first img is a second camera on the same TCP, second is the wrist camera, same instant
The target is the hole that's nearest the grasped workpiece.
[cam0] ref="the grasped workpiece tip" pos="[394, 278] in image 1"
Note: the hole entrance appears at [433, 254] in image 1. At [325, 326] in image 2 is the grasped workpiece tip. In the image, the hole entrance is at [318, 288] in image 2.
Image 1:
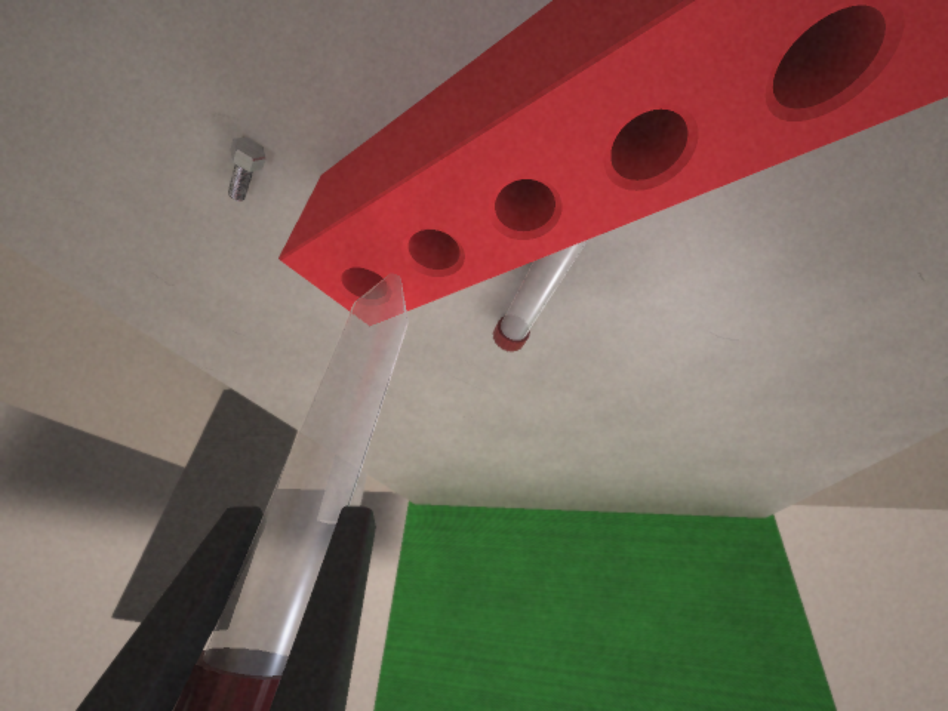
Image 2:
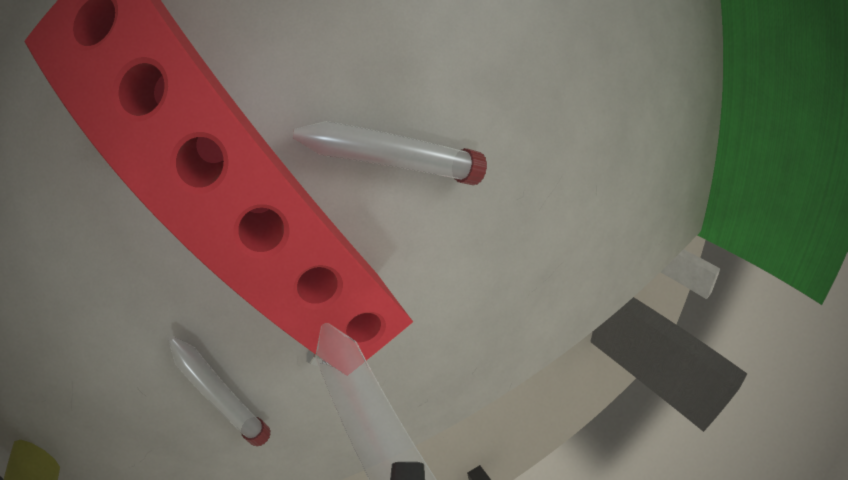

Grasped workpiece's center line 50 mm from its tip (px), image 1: [328, 455]
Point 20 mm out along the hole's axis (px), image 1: [422, 306]
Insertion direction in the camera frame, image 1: [0.08, -0.84, 0.54]
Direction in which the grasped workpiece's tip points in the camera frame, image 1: [0.17, -0.85, 0.50]
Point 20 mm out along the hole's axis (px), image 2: [331, 320]
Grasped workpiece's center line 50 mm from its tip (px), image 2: [385, 449]
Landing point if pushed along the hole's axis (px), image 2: [318, 309]
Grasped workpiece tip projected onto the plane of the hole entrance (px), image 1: [402, 249]
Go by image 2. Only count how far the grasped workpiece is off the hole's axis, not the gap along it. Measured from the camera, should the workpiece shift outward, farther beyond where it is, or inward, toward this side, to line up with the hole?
Inward
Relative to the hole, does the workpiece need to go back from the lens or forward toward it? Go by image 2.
Forward toward the lens, 8.8 mm.
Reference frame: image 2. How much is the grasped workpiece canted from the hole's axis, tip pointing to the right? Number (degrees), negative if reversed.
-1
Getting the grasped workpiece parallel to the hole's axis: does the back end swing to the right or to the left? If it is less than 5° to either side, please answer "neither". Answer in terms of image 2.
neither
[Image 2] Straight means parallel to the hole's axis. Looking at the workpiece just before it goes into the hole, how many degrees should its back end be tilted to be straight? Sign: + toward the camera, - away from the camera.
+5°
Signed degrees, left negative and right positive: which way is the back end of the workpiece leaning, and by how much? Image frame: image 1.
-4°
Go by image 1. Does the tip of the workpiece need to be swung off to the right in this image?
No.
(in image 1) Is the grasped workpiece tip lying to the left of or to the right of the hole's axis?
Left
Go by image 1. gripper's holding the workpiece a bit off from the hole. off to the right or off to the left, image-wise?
to the left
